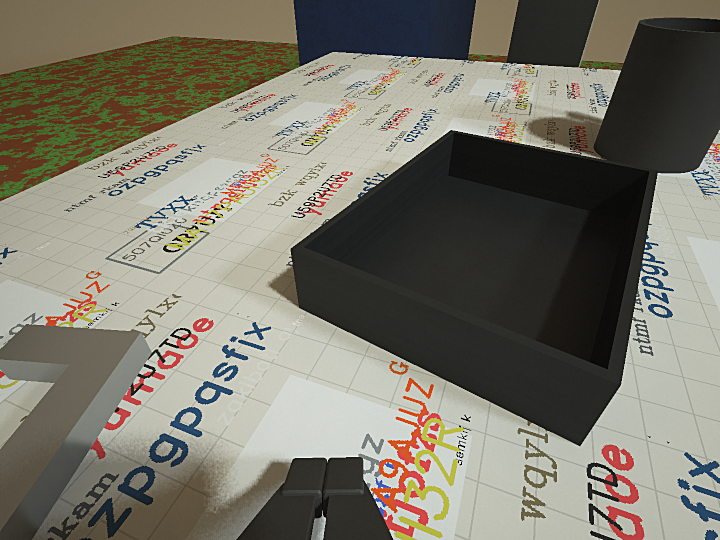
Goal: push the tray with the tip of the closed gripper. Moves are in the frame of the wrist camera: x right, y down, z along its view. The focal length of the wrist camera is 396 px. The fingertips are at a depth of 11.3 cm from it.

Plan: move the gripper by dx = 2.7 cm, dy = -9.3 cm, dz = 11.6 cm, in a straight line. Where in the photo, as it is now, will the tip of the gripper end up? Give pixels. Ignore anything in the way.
(390, 206)

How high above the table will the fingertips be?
1.8 cm

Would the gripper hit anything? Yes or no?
Yes
